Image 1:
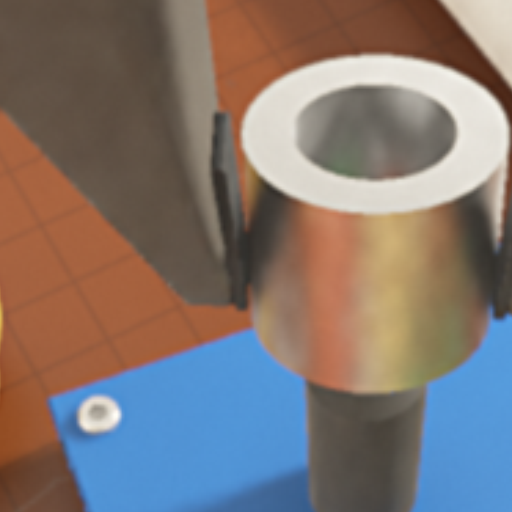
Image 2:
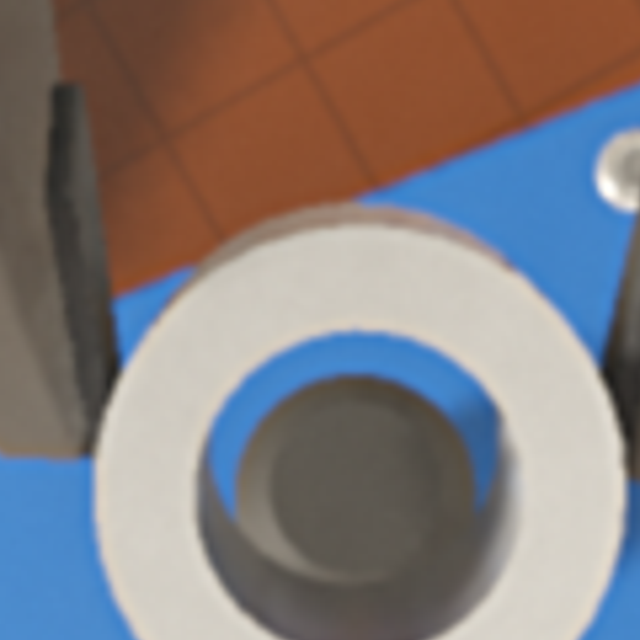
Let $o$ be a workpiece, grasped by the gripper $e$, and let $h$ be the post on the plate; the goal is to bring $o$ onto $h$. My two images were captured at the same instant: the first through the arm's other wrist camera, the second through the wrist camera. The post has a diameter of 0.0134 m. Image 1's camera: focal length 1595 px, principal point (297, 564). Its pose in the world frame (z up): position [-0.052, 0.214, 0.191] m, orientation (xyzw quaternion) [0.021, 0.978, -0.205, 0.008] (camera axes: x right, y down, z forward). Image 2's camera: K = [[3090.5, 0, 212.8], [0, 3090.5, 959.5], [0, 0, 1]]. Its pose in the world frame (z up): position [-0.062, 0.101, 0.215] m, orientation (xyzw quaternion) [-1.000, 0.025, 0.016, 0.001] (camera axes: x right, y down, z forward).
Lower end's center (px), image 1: (370, 312)
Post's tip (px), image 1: (366, 356)
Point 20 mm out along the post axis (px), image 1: (370, 244)
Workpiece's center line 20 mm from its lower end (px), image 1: (374, 141)
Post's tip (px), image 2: (355, 488)
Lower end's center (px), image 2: (353, 440)
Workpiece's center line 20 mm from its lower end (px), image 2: (358, 494)
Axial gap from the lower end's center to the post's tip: 0.010 m
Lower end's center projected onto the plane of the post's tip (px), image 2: (351, 471)
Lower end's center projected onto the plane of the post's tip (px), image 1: (369, 364)
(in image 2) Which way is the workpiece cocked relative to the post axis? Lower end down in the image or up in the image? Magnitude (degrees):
Up, 17 degrees
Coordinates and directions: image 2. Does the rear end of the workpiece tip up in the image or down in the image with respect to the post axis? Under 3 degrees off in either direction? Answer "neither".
Down
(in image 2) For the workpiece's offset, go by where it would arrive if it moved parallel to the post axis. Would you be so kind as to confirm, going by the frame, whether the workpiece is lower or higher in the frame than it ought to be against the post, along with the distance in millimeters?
Higher, 1 mm
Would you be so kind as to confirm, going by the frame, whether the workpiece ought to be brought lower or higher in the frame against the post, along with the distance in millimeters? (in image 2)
Lower, 1 mm
